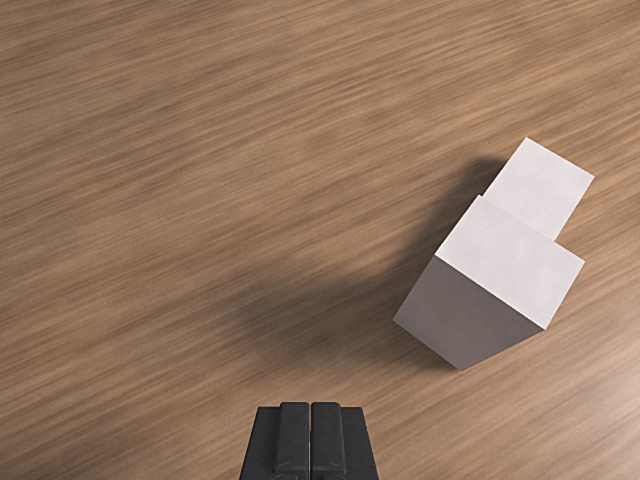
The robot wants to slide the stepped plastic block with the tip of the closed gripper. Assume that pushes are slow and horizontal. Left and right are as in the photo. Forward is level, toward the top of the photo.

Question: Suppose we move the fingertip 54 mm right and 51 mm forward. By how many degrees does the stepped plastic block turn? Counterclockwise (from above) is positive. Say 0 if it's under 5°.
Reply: 0

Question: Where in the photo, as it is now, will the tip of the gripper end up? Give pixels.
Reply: [502, 248]
